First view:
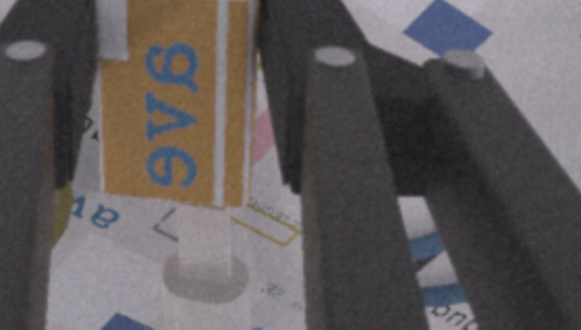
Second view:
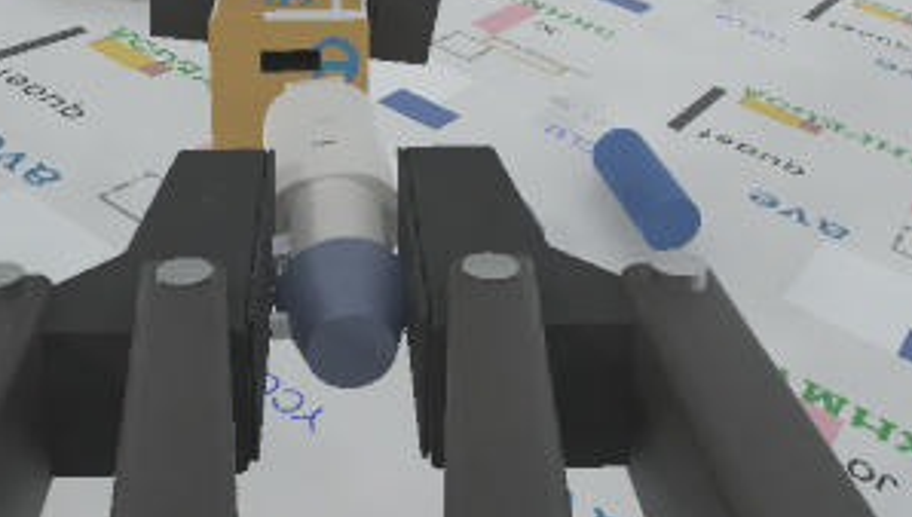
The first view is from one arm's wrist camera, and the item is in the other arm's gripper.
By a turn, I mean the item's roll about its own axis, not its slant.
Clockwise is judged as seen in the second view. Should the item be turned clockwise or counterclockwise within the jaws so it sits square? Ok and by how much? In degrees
6.4° clockwise
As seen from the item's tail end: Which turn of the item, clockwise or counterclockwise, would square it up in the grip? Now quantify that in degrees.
6.4° clockwise
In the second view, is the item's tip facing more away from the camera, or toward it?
away
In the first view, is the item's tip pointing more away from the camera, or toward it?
toward
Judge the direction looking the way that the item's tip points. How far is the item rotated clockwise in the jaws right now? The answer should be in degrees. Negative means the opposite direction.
-6.4
